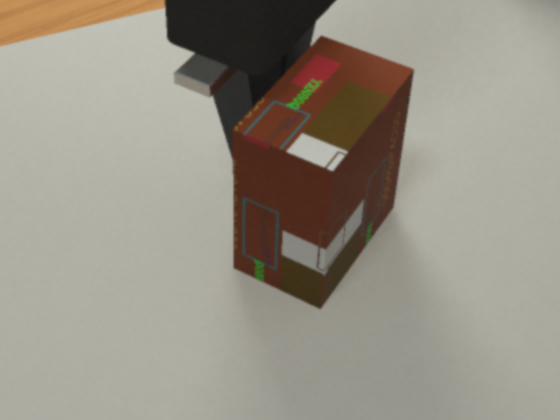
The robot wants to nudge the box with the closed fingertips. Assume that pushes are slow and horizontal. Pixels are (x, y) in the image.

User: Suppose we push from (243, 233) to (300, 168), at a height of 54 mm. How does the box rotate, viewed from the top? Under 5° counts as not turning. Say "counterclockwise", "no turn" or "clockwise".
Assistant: no turn
